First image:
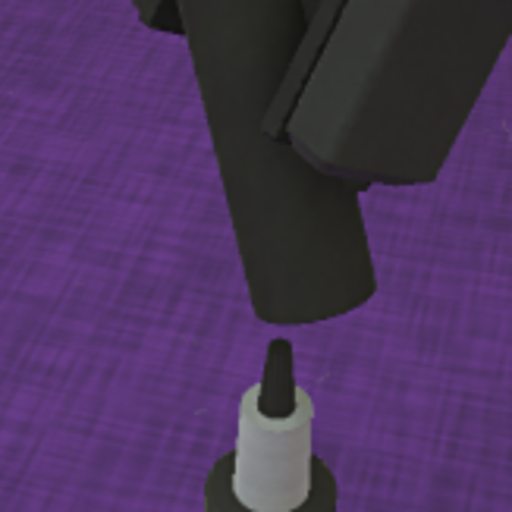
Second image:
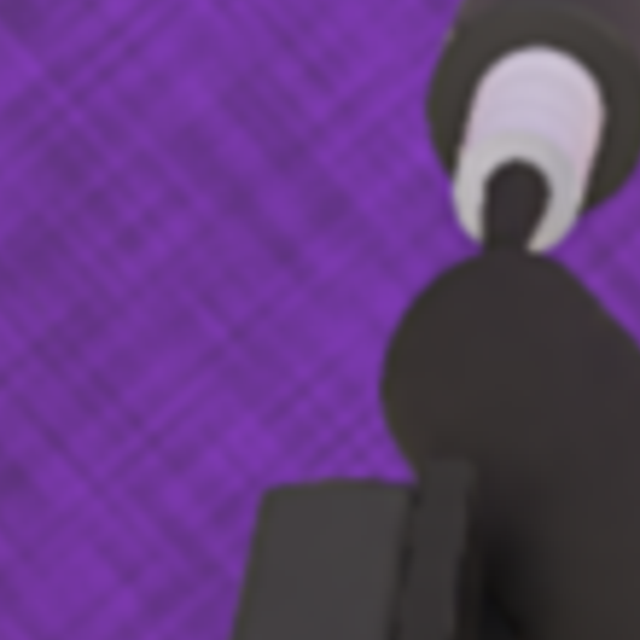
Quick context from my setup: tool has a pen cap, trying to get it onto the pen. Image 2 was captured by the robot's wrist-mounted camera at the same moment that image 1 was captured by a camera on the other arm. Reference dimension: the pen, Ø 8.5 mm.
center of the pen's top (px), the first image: (280,346)
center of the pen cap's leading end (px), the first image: (315,300)
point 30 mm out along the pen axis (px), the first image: (293,102)
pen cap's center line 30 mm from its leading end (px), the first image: (249,17)
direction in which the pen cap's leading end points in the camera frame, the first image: [0.24, 0.95, 0.20]
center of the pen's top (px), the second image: (500,254)
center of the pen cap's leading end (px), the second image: (491,364)
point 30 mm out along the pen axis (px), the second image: (424,542)
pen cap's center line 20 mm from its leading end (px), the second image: (626,539)
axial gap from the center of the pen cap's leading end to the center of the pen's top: 4.4 mm
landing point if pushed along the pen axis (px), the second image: (500,327)
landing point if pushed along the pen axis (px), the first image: (313,332)
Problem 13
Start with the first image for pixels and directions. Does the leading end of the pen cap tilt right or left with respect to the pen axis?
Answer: right
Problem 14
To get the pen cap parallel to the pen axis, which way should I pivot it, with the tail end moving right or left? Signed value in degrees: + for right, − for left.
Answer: 15.9
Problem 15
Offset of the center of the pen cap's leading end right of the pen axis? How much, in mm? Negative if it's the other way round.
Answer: 3.4
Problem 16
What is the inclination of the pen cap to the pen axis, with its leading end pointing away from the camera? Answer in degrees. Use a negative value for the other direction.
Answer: -20.2
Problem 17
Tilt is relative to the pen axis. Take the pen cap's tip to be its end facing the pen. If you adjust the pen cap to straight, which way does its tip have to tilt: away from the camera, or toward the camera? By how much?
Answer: Away from the camera, 20.2 degrees
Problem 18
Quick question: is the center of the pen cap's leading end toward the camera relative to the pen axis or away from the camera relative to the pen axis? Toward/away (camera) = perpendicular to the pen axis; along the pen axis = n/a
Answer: away
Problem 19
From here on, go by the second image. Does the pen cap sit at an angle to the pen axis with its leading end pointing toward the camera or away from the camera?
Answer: away
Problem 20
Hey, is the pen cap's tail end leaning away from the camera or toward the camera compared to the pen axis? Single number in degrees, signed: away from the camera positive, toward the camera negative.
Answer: -7.6
